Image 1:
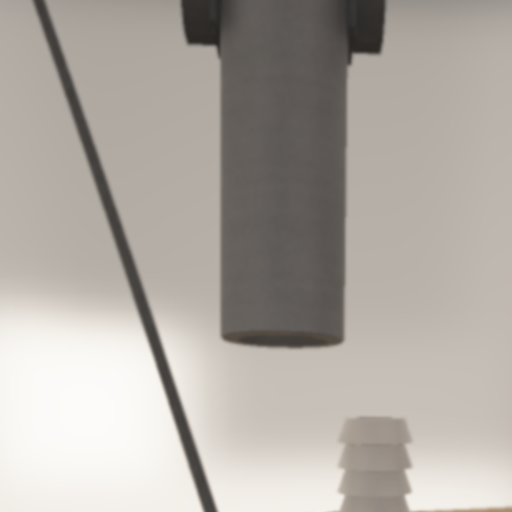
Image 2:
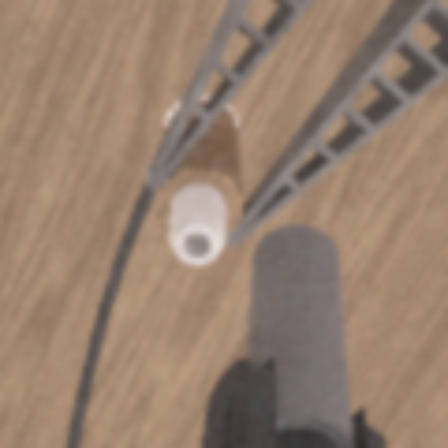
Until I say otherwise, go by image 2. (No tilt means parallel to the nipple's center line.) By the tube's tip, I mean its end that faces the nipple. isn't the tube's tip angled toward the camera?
yes
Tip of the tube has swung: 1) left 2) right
2
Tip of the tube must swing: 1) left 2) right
1
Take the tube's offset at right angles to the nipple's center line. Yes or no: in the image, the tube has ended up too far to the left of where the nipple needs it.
No
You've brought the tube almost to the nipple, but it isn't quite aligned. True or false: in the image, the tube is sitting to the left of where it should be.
False
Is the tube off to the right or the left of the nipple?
It's off to the right.
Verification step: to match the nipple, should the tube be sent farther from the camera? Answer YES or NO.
YES
